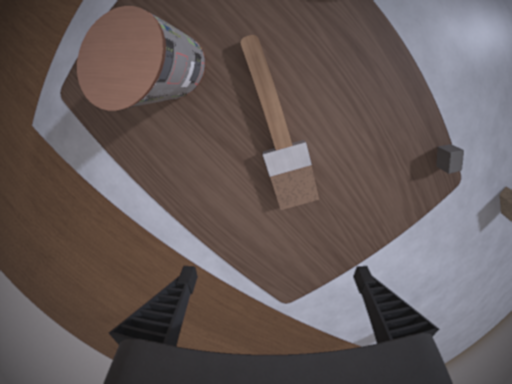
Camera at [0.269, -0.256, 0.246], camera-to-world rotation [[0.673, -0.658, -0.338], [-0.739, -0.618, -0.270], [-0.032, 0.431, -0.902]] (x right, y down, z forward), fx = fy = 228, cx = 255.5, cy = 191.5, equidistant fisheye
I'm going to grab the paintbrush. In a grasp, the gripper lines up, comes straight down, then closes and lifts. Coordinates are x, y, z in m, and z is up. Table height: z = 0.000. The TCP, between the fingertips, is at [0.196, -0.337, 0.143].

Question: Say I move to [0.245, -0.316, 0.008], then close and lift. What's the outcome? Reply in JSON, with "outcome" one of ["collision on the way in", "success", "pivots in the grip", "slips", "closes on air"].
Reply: {"outcome": "success"}

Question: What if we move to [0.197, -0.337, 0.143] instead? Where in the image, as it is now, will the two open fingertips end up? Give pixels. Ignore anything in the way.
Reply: [198, 270] and [355, 270]

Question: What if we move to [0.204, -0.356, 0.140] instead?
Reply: [227, 277] and [374, 273]
